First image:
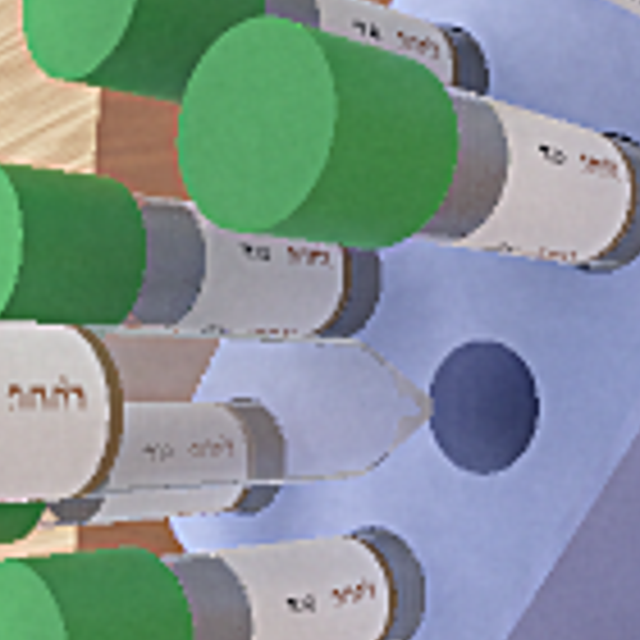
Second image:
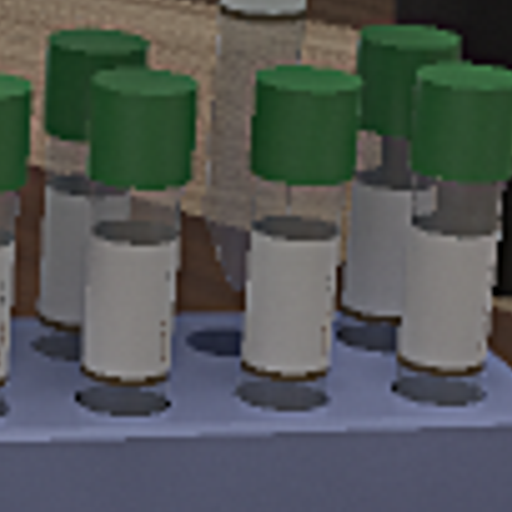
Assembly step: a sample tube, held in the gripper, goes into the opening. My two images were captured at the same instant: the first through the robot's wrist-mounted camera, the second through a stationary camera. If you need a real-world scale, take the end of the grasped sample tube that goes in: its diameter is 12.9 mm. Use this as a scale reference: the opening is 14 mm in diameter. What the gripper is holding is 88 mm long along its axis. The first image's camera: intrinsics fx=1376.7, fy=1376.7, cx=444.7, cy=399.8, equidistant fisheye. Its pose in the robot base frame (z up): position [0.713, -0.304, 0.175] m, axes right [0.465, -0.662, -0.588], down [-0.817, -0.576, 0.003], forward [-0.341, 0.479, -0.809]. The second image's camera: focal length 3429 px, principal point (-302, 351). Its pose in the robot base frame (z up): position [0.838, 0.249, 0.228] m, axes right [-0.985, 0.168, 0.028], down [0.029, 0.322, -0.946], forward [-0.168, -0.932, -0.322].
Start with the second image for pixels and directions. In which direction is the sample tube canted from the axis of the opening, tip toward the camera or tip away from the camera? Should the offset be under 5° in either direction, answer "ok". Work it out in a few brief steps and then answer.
If it were straight, the sample tube would be seen about 73° from end-on
It's seen about 73° from end-on
Its tail end leans 73 - 73 = 0°
Answer: ok
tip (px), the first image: (419, 407)
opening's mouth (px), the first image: (481, 407)
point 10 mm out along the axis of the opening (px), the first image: (423, 407)
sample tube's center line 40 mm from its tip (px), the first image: (105, 411)
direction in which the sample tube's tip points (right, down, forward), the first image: [0.59, 0.00, 0.81]
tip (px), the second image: (239, 286)
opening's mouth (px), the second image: (230, 343)
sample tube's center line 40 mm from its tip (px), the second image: (259, 36)
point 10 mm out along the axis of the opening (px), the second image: (235, 282)
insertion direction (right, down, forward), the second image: [-0.03, 0.95, 0.32]
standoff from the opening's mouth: 9.5 mm
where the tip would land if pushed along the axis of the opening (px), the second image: (234, 344)
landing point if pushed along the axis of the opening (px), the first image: (474, 407)
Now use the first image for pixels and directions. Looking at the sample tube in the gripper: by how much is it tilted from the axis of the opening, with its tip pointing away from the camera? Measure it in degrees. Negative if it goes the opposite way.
0
